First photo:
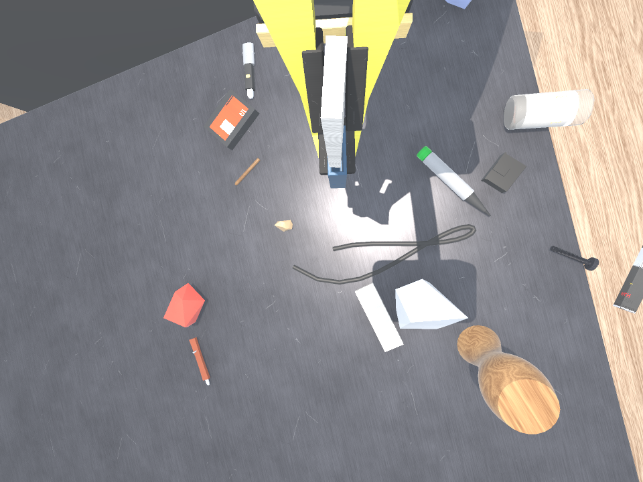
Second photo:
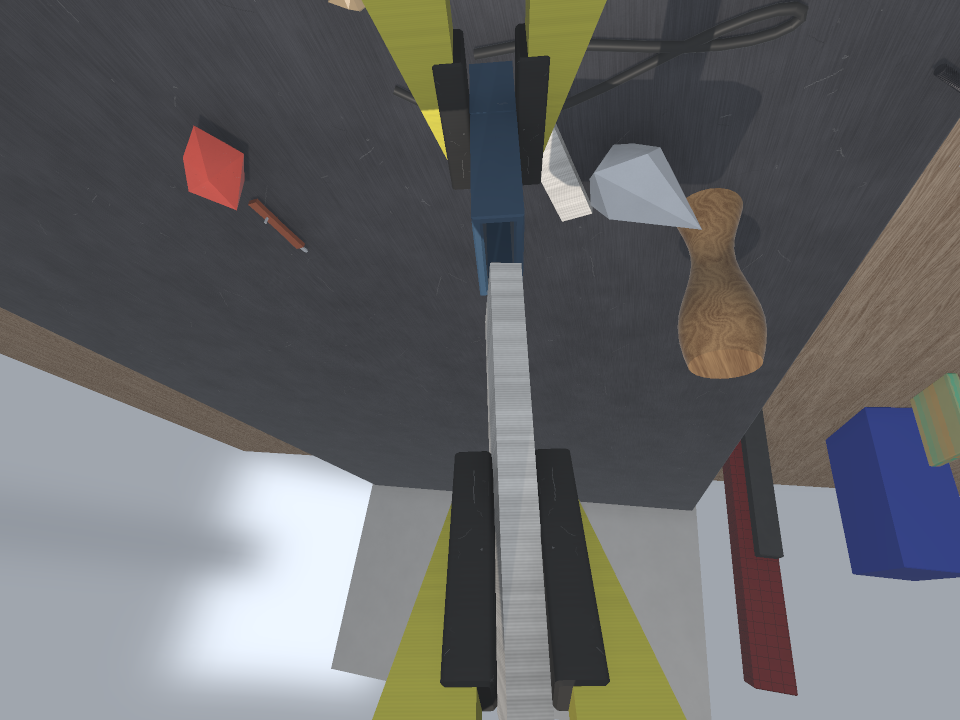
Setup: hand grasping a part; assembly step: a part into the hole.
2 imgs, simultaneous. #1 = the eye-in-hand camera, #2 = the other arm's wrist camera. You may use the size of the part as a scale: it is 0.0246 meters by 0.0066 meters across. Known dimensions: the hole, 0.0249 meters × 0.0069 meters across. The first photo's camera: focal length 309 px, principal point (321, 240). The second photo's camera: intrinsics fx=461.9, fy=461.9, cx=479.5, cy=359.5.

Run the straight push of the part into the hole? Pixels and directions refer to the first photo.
No. Twist the part 6° counterclockwise, as seen from its tail end. Then push it straight in.
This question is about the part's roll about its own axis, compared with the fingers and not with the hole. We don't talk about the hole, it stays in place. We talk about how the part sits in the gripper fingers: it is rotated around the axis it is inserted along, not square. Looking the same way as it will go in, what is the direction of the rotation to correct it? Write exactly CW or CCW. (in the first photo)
CCW
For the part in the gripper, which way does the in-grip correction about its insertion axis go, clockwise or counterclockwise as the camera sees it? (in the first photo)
counterclockwise
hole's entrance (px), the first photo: (336, 150)
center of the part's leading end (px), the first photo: (336, 145)
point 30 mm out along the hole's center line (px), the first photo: (336, 134)
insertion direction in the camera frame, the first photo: [0.06, -0.02, 1.00]
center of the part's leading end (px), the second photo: (501, 294)
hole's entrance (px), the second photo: (499, 260)
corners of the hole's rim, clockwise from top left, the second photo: (482, 225), (513, 223), (514, 289), (488, 290)
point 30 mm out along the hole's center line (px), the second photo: (505, 372)
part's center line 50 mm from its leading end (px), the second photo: (512, 519)
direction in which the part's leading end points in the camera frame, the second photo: [-0.02, -0.91, 0.42]
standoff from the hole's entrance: 0.99 cm
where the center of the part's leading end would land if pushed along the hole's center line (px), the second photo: (499, 260)
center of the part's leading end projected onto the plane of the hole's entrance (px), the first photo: (336, 150)
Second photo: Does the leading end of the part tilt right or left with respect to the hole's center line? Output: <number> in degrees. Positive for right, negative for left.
0
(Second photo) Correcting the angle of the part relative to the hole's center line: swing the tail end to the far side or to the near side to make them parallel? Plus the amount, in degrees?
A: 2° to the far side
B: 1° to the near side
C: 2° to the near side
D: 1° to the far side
C
